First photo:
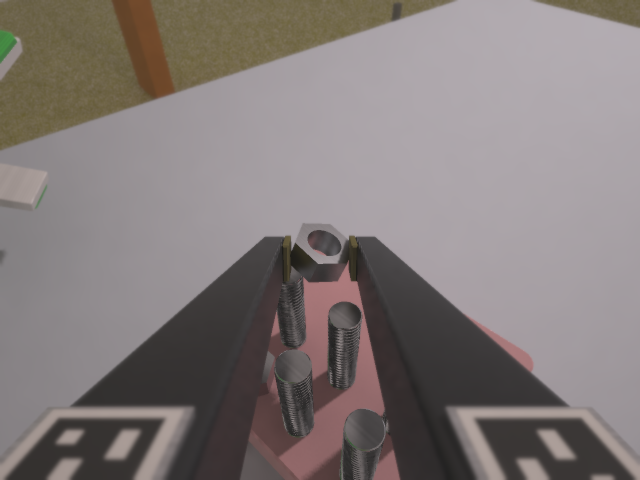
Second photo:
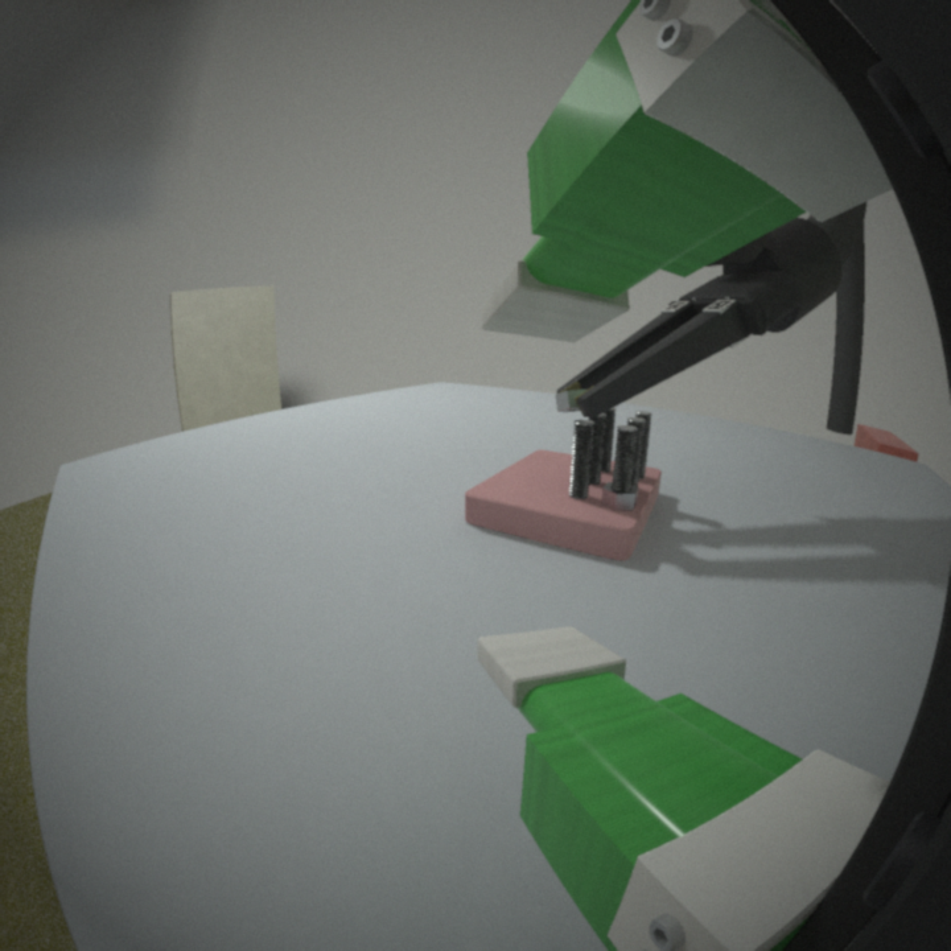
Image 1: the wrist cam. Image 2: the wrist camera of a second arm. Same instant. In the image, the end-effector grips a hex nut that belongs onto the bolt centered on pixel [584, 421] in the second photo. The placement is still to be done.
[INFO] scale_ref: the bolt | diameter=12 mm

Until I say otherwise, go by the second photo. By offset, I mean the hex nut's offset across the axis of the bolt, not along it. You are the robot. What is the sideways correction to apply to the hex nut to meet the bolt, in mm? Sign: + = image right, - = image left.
+5 mm

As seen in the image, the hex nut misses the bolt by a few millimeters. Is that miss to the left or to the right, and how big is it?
To the left, 5 mm

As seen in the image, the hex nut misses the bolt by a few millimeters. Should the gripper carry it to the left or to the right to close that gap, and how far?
To the right, 5 mm

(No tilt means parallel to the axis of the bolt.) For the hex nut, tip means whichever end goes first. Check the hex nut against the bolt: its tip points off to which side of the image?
Right

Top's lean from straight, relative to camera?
16° away from the camera.

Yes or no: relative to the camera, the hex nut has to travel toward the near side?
Yes

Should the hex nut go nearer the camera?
Yes

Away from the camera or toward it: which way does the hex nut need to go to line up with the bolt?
toward
